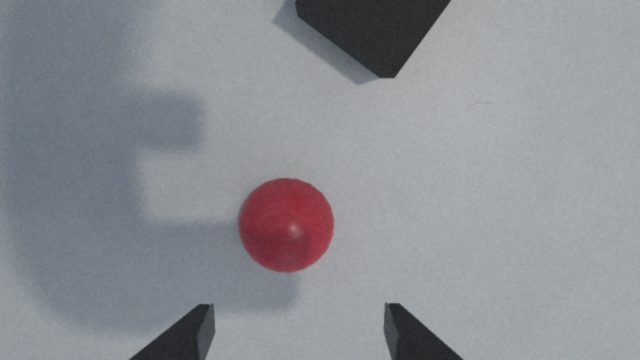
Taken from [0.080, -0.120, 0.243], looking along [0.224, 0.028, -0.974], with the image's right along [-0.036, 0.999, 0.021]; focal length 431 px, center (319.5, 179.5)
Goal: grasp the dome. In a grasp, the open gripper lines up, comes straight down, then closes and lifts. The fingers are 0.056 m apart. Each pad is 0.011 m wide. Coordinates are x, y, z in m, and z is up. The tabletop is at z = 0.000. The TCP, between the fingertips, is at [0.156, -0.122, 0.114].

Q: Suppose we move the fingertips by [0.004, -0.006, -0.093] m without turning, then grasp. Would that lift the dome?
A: No.

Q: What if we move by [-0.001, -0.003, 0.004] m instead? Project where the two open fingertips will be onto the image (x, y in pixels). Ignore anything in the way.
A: [201, 321] and [376, 320]

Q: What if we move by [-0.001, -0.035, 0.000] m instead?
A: [108, 314] and [279, 313]
